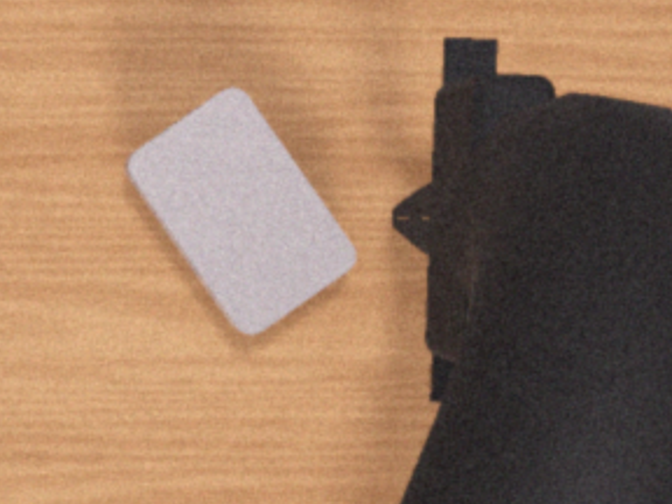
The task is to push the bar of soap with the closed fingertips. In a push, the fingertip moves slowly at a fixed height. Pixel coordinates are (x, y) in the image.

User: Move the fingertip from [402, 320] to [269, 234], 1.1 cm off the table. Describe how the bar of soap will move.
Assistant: It slides along with almost no turn.
